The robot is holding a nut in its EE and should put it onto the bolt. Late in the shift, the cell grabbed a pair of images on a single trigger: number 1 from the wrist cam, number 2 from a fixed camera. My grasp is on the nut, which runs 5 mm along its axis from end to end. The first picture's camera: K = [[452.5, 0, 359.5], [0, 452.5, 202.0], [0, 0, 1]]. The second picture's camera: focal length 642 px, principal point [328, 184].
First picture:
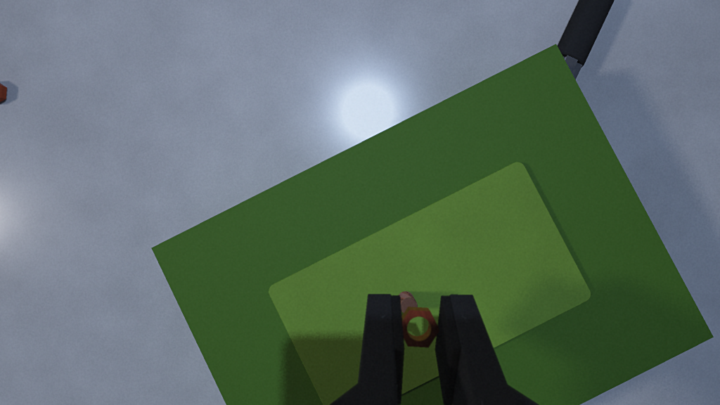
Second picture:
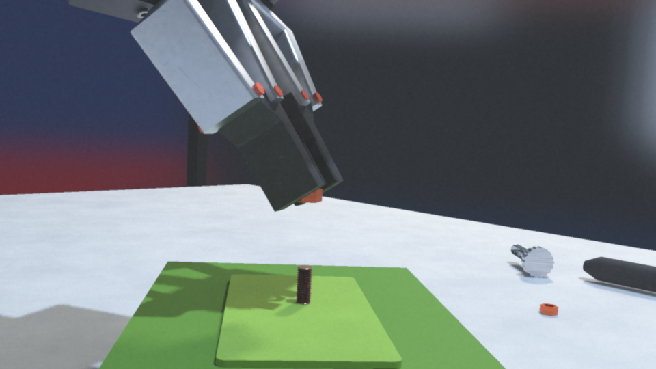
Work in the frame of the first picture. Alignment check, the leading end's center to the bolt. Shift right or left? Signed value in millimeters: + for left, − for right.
0.0
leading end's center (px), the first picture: [417, 324]
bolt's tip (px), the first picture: [408, 306]
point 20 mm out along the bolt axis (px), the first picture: [414, 319]
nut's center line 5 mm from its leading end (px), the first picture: [419, 328]
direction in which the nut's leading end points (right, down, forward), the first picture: [0.02, 0.04, 1.00]
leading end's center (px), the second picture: [307, 201]
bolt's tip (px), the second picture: [305, 266]
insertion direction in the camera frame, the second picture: [-0.05, 0.99, 0.10]
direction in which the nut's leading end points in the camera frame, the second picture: [-0.05, 0.99, 0.10]
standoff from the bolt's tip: 25.9 mm
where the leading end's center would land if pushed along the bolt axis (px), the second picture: [304, 266]
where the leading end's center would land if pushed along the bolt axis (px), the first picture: [408, 306]
